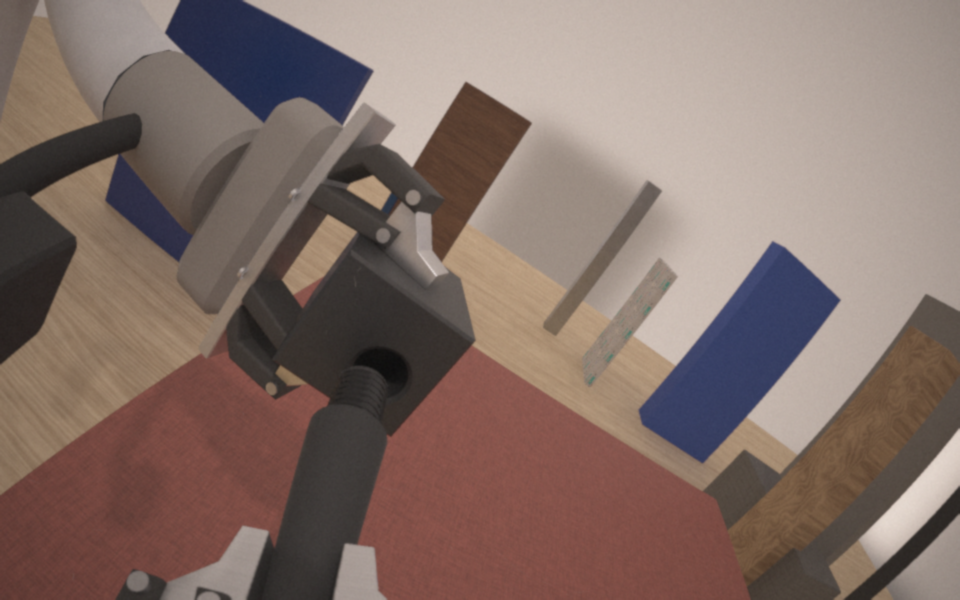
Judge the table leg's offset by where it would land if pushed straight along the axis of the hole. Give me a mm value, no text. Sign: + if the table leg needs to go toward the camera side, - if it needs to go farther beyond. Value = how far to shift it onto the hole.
2.0
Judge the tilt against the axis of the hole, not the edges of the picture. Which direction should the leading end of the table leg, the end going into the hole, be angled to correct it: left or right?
left
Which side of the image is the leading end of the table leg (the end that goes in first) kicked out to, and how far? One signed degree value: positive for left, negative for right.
-4°
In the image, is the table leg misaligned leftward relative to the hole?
Yes
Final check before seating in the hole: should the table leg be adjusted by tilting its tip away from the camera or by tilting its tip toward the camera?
It should be adjusted by tilting its tip 10° away from the camera.
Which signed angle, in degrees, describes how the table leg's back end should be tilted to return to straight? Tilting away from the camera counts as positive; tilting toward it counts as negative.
-10°
